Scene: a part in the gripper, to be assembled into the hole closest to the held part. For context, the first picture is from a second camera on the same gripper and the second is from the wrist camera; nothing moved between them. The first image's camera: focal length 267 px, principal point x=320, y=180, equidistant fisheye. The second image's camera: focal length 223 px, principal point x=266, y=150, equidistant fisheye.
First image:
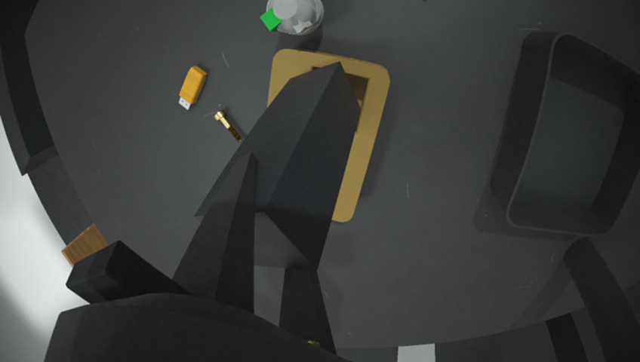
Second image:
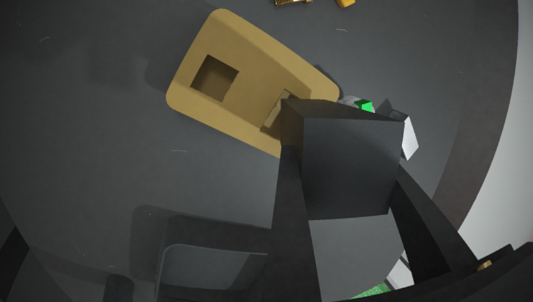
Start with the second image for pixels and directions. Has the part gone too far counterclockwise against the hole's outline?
Yes

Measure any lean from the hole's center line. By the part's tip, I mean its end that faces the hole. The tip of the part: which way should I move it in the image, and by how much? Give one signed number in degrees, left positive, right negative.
17°

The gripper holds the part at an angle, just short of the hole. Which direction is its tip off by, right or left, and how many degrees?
Right, 17 degrees

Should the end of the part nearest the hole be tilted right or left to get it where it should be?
left

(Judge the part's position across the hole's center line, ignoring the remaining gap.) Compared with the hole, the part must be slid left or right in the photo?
Left

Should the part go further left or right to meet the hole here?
left

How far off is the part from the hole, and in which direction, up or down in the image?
2.2 mm up

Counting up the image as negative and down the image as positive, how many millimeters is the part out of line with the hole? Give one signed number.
-2.2 mm

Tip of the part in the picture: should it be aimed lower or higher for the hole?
higher

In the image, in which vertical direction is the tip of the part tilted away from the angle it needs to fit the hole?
Down

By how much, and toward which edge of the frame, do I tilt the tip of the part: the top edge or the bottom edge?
9° toward the top edge
